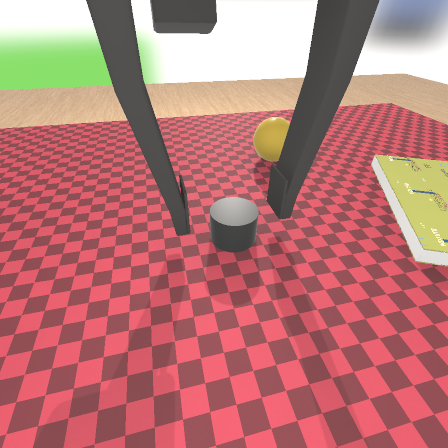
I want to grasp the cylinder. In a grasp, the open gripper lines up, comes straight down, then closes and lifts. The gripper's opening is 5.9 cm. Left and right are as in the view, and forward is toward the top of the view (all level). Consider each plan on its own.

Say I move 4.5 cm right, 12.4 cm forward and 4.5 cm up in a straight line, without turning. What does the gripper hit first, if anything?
Nothing

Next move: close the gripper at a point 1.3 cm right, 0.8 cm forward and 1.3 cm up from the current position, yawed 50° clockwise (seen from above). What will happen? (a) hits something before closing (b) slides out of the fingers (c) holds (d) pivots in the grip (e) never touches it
e

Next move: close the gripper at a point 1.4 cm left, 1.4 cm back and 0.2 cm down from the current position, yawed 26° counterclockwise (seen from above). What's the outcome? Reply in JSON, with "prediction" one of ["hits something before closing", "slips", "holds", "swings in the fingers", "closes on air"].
{"prediction": "hits something before closing"}

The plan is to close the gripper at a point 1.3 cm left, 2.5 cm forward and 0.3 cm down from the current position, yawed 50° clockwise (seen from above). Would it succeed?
No

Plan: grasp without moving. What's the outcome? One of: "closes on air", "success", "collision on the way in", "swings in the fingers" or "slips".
success

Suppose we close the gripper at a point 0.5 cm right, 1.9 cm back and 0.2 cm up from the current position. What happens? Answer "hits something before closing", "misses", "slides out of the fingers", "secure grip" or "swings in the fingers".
secure grip

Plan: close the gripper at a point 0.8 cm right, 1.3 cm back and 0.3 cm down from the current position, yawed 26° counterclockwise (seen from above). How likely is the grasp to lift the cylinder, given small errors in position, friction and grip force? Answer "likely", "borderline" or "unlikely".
likely

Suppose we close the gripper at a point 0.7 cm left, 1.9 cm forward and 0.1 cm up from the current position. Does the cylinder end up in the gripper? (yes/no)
no
